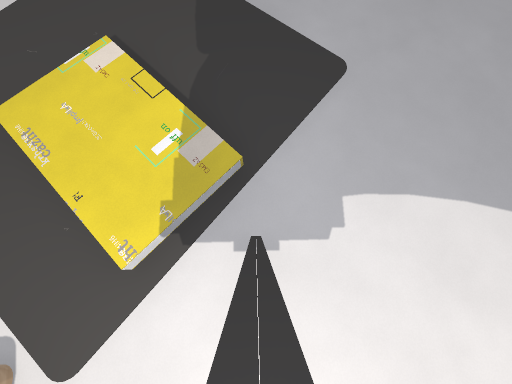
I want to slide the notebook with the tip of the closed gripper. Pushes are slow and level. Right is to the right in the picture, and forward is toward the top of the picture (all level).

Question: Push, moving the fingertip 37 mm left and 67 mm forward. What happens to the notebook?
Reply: It slides, and turns counterclockwise by about 20° (seen from above).

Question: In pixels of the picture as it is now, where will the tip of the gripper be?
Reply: (194, 134)

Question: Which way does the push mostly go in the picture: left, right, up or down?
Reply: up

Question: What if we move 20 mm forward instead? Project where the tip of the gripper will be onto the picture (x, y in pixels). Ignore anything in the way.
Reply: (256, 208)

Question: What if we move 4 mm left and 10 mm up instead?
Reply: (247, 244)

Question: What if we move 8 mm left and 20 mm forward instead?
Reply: (242, 208)
